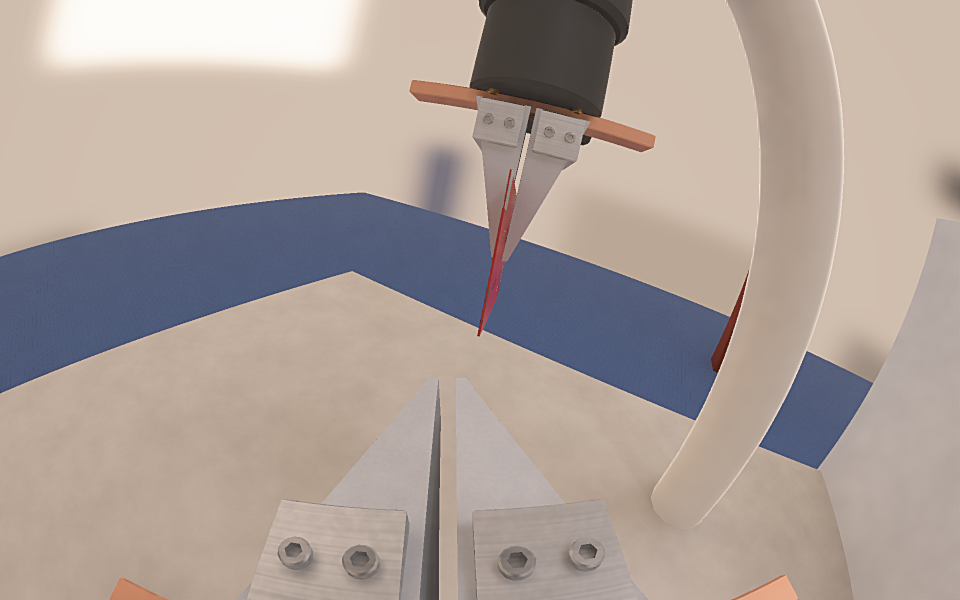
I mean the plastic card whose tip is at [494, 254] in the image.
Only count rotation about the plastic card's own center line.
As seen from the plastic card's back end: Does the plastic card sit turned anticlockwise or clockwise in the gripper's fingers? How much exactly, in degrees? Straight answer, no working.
Clockwise, 2°
